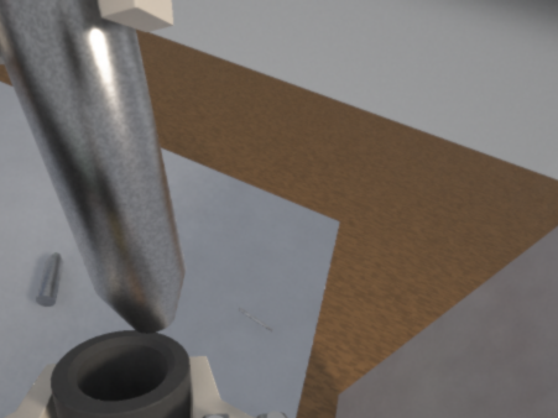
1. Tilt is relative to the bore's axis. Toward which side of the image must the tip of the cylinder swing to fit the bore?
Left
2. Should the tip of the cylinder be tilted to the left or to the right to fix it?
The tip should be tilted to the left.
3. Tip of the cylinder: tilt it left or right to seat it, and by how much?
Left by 11°
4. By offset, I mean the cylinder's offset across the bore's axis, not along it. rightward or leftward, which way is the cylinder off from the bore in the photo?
rightward
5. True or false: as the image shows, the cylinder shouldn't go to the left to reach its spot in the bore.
False
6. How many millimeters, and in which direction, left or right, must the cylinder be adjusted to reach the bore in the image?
10 mm, left
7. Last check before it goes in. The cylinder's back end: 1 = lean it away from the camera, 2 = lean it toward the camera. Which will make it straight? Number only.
1
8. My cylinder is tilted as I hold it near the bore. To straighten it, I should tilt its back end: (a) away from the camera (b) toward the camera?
a
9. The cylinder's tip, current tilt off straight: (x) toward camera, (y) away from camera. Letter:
y
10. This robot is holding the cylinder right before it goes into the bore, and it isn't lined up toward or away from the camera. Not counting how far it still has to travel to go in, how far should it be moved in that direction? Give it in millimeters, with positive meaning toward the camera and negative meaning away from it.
+8 mm
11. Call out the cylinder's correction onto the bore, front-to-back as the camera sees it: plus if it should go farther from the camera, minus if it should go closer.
-8 mm
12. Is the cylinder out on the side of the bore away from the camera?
Yes
